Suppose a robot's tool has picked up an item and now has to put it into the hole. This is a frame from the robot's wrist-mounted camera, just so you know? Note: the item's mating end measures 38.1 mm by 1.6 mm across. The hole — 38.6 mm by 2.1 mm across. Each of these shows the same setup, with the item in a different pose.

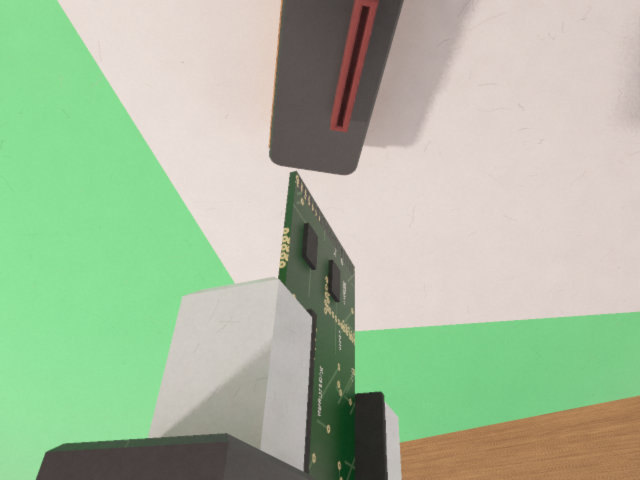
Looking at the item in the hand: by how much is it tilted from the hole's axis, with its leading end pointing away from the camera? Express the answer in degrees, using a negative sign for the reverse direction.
-4
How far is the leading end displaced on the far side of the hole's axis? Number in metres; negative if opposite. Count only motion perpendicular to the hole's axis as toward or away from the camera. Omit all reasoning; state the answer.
0.0091
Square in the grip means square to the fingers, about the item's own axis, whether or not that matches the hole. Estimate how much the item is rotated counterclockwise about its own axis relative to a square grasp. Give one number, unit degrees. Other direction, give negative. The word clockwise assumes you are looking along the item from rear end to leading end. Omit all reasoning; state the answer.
0
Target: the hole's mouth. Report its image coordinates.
(351, 73)
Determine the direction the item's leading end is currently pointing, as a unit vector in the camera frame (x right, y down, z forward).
[0.04, -0.81, 0.59]

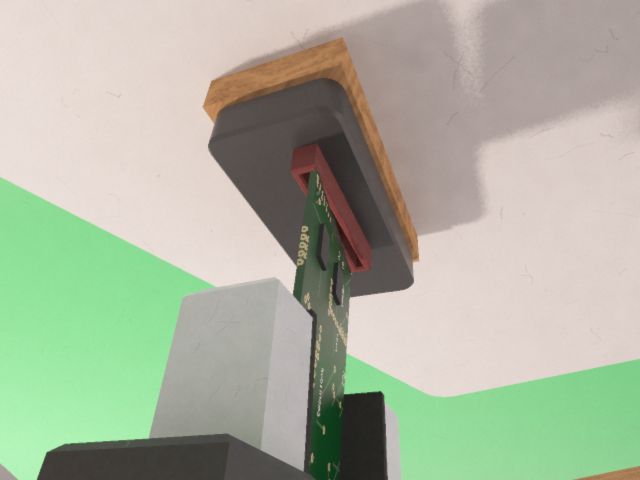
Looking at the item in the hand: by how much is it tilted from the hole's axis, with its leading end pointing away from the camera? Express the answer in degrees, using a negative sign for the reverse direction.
0
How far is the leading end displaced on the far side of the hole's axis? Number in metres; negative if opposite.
-0.0034
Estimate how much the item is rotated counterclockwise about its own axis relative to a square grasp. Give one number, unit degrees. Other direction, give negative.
-8
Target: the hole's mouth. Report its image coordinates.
(335, 227)
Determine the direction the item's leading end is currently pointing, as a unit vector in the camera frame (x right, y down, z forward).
[0.09, -0.80, 0.60]

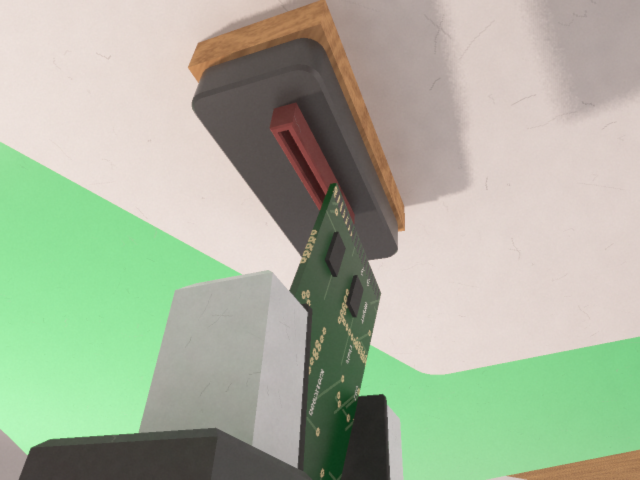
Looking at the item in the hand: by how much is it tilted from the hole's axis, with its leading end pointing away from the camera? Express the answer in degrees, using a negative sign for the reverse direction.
7
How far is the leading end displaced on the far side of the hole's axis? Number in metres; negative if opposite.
0.0044
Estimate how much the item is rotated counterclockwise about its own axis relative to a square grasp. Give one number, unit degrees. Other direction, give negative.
1
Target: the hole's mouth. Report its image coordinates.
(316, 188)
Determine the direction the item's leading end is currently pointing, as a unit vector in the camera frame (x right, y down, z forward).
[0.26, -0.71, 0.66]

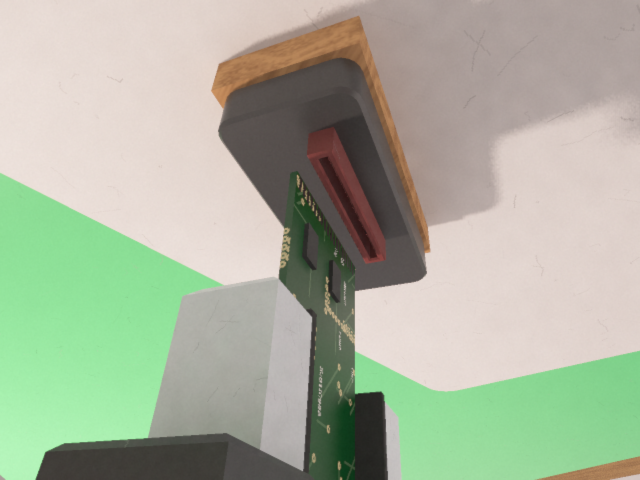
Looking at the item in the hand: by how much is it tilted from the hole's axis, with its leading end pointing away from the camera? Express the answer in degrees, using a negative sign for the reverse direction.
0
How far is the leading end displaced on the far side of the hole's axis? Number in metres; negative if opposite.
0.0014
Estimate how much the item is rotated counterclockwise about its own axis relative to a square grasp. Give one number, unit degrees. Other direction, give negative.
0
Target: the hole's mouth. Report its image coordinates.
(351, 215)
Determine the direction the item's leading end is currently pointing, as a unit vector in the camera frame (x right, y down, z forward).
[0.05, -0.80, 0.59]

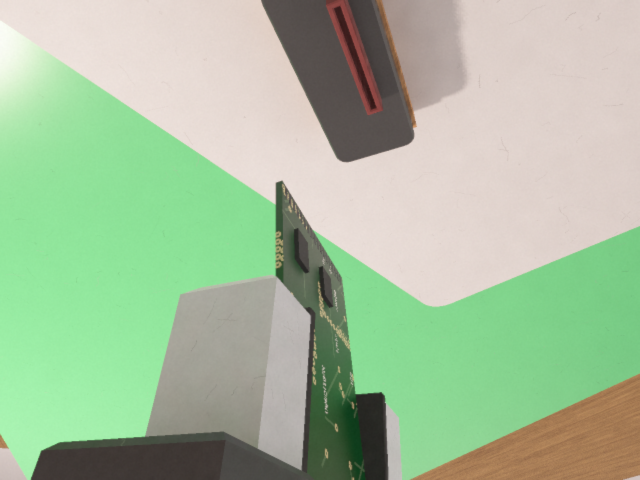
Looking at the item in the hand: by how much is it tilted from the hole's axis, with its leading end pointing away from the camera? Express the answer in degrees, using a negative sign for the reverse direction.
3
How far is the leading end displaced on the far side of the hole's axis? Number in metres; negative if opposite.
0.0039
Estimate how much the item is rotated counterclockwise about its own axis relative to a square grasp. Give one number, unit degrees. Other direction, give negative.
0
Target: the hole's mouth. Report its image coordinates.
(357, 63)
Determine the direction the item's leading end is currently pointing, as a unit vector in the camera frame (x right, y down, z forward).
[-0.06, -0.74, 0.67]

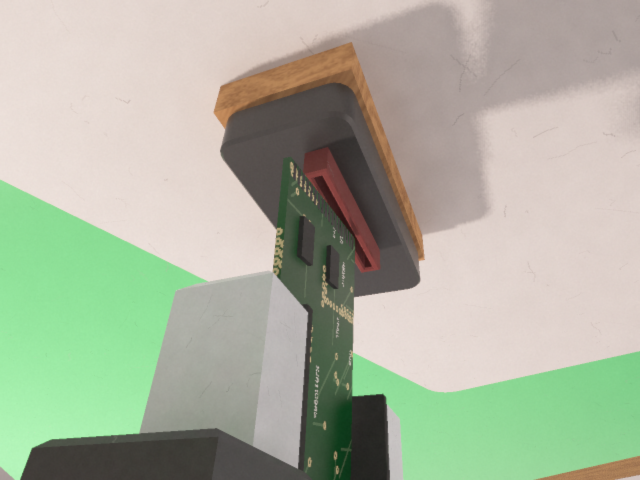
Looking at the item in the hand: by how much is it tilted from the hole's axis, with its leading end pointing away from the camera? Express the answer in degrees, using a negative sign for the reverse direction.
-12
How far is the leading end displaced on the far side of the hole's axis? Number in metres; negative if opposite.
-0.0142
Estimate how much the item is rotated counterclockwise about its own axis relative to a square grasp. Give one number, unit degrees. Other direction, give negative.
0
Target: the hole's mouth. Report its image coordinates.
(346, 228)
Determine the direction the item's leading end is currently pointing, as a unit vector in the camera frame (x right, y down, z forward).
[0.05, -0.91, 0.42]

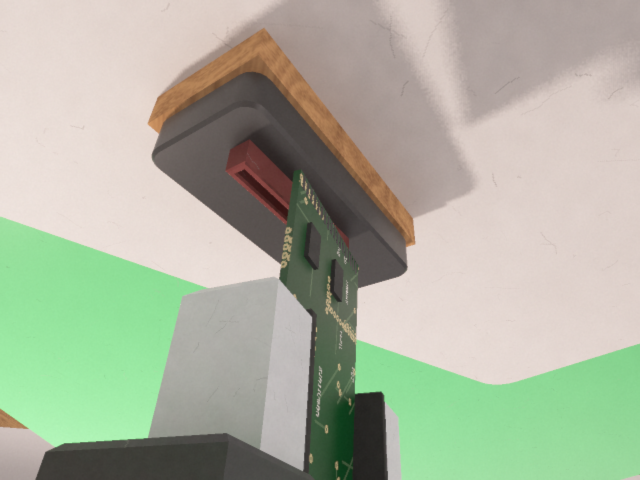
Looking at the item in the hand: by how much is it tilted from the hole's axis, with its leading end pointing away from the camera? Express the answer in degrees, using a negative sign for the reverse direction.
-1
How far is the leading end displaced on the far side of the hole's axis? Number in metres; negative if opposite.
-0.0018
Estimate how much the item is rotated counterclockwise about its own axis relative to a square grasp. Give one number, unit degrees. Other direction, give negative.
0
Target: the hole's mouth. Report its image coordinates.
(293, 221)
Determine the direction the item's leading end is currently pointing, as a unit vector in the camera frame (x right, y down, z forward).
[0.07, -0.81, 0.58]

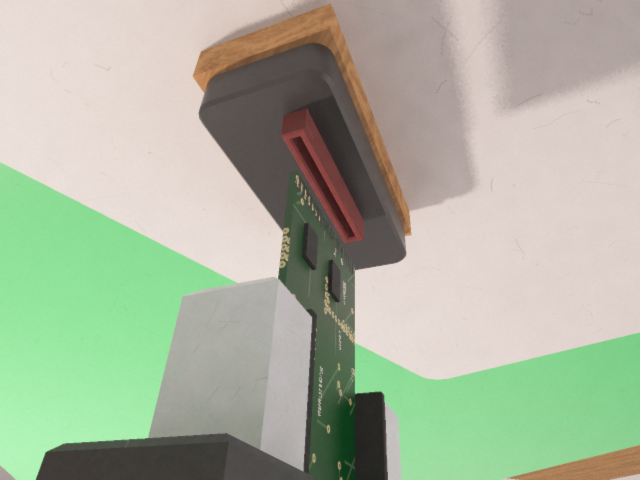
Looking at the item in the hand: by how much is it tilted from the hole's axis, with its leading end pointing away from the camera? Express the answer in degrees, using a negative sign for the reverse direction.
0
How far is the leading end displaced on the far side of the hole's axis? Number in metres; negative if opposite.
0.0000
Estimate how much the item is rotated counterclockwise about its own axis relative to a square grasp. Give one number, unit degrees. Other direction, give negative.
0
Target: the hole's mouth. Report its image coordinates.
(327, 194)
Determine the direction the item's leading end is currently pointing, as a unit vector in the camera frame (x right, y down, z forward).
[0.04, -0.81, 0.59]
